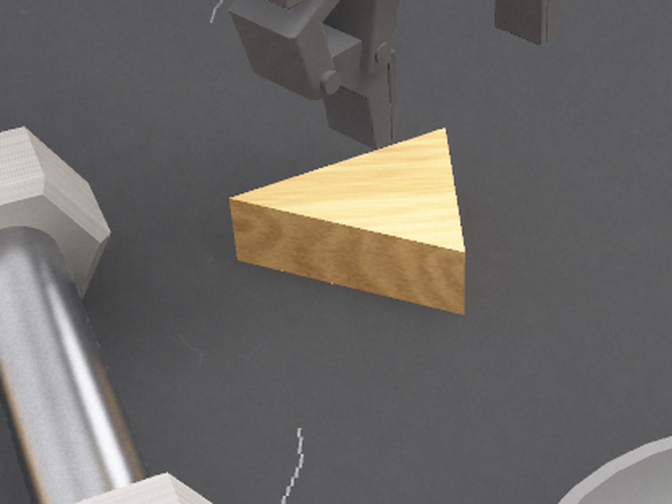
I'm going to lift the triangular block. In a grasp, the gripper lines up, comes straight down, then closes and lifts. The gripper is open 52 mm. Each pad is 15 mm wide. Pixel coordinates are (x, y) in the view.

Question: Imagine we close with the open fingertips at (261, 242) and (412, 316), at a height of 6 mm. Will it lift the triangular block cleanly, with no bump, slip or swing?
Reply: No
